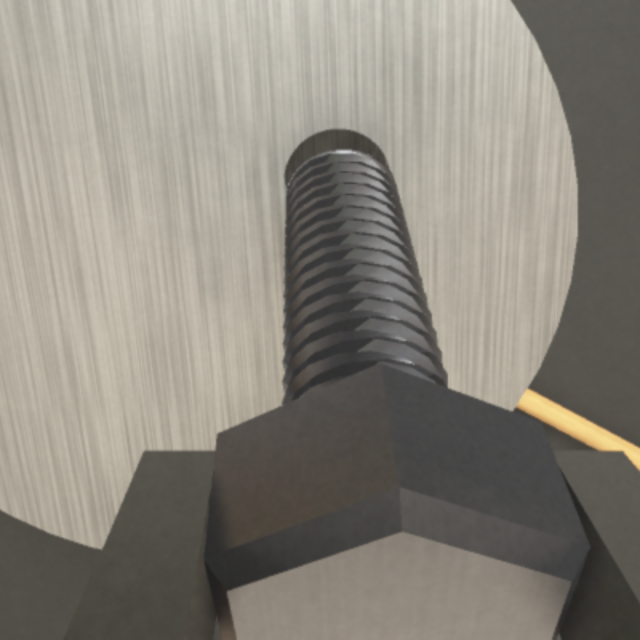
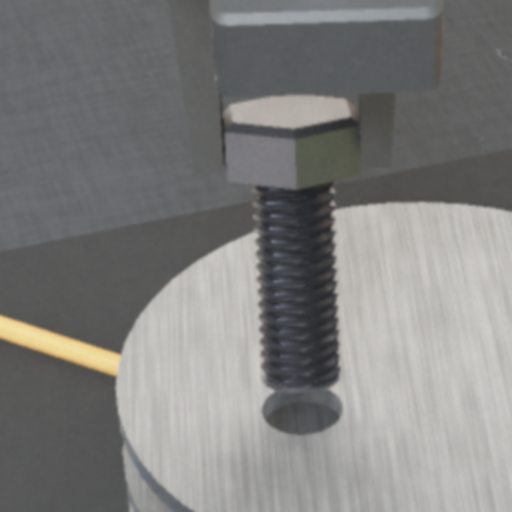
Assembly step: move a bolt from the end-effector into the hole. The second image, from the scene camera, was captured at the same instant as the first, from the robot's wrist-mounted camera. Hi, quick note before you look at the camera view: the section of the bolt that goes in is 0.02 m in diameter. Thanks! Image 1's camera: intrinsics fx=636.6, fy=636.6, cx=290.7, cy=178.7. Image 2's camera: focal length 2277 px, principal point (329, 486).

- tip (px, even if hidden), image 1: (340, 195)
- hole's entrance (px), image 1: (337, 181)
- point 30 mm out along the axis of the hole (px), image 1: (351, 238)
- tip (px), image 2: (301, 380)
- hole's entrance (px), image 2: (302, 409)
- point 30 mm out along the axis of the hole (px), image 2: (298, 311)
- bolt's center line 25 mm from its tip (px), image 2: (297, 283)
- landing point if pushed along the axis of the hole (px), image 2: (302, 409)
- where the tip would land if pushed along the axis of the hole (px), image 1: (337, 181)

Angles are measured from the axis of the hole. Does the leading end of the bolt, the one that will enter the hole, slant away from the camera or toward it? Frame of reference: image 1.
toward

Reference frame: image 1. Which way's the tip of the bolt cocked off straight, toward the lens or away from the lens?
Toward

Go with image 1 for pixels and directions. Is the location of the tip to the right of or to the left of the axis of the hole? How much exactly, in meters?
0.0000 m

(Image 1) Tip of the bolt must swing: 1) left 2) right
1

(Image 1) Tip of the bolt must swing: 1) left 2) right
1

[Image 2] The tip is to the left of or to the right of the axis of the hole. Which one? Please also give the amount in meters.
0.0000 m
